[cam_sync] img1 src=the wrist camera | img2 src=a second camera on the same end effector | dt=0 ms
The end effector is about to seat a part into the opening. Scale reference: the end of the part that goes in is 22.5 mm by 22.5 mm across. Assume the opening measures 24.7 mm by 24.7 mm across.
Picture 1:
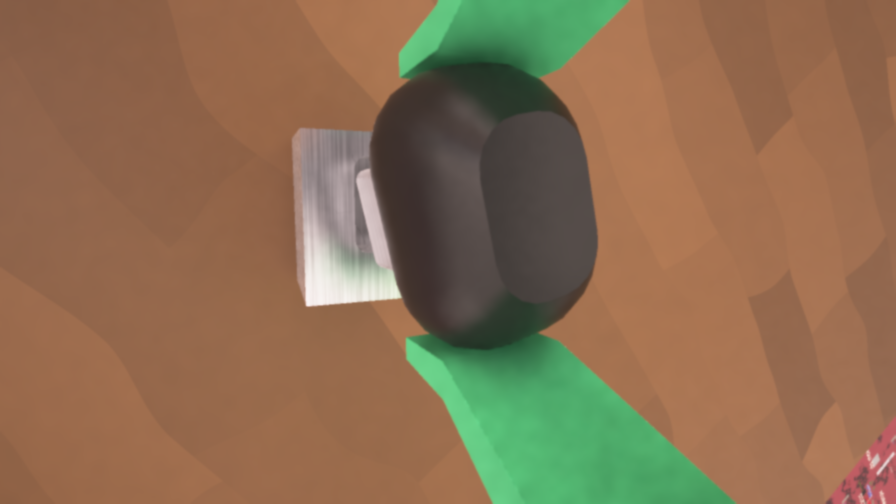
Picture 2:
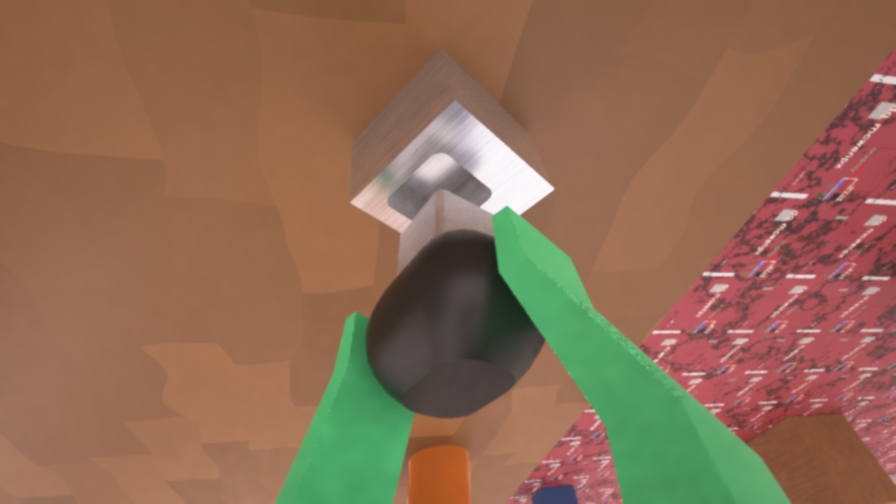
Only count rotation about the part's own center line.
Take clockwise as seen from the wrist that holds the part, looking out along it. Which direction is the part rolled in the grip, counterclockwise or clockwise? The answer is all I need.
Counterclockwise
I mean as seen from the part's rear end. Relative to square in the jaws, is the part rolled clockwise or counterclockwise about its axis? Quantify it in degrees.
12 deg counterclockwise
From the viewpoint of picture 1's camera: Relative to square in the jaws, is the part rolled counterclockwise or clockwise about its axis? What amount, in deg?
12 deg counterclockwise
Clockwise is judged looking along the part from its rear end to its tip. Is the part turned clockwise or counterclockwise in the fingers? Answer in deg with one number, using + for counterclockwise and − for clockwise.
12
